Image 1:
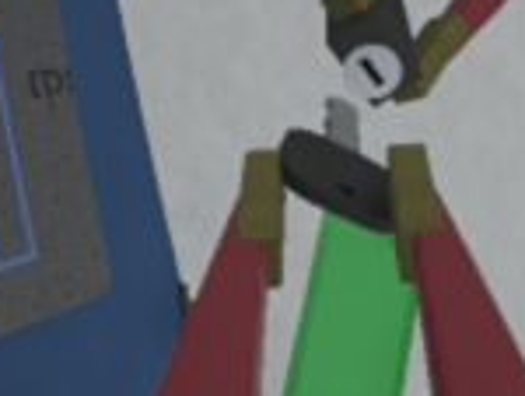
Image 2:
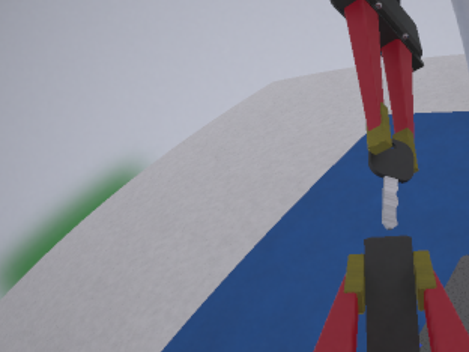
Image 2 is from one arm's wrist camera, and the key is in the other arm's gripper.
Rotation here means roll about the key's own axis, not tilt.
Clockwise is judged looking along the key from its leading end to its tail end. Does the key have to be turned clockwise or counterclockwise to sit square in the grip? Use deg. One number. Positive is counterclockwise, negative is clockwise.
-30
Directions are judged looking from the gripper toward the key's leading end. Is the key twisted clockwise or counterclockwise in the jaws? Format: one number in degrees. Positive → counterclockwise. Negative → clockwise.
-30
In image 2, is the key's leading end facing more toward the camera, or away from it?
toward
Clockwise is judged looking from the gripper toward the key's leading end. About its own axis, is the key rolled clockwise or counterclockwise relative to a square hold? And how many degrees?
clockwise, 30°
